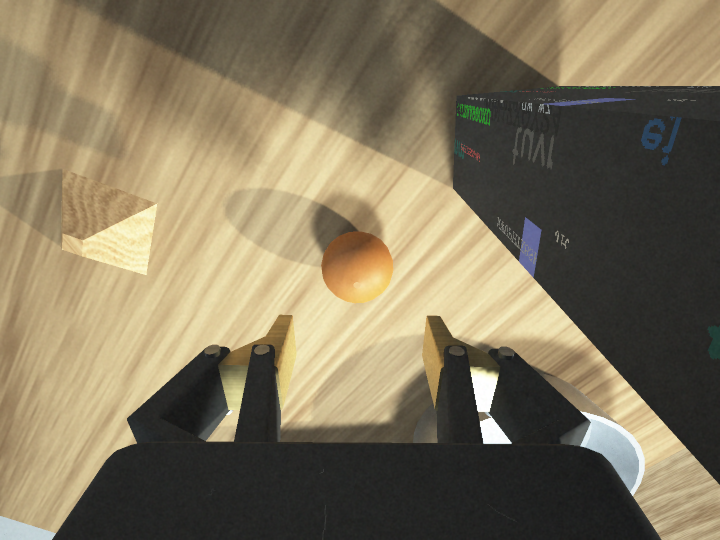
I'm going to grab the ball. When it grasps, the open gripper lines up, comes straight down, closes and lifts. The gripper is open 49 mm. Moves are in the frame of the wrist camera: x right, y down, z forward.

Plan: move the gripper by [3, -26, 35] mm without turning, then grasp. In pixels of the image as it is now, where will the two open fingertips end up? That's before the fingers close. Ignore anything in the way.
[314, 268] and [417, 269]

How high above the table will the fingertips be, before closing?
37 mm

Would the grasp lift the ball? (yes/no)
no

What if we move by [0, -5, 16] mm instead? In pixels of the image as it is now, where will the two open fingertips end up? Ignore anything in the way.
[301, 316] and [417, 317]

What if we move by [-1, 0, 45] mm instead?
[310, 319] and [406, 319]
